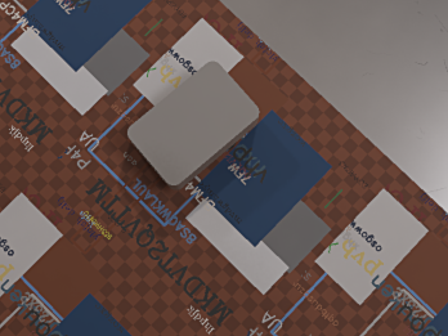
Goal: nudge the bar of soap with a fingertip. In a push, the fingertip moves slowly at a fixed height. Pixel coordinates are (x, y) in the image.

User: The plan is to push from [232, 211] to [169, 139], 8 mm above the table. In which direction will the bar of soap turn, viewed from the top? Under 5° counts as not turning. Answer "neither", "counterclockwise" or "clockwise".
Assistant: clockwise
